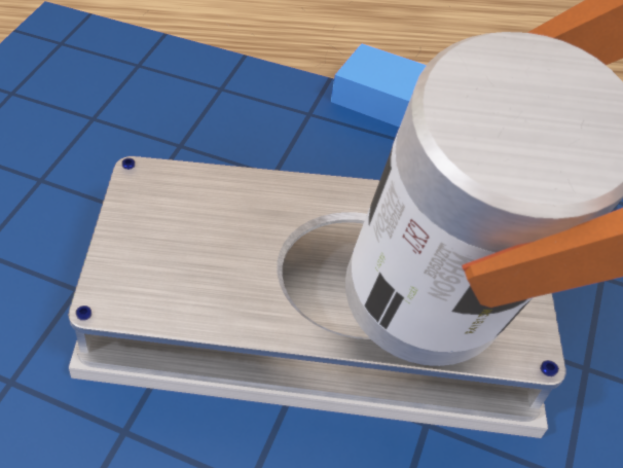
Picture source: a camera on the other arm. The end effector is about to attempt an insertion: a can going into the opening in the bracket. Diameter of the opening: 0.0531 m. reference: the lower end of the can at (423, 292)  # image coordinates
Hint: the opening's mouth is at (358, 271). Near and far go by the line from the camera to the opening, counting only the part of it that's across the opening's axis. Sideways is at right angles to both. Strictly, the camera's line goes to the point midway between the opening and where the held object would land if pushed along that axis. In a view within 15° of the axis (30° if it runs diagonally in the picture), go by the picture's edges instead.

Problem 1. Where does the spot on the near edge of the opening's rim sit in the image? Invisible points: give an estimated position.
(339, 329)
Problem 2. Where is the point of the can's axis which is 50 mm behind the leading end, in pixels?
(473, 211)
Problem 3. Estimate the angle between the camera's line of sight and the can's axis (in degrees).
30°
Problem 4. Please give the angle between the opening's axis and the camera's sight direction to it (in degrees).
41°
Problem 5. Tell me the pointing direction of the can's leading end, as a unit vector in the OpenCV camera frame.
[0.00, 0.46, 0.89]
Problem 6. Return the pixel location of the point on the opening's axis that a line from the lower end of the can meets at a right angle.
(364, 248)
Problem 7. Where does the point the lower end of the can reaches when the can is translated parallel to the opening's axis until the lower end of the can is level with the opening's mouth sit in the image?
(415, 315)
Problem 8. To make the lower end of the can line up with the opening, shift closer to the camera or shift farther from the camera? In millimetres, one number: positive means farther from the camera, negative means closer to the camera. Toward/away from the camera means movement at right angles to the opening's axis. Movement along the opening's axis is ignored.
11.4
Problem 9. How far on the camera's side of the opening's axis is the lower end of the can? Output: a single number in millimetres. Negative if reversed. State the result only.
11.4
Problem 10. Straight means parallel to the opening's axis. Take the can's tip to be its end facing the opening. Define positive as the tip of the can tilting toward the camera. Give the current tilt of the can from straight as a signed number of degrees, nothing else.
-11
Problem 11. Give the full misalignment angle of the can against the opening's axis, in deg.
12°
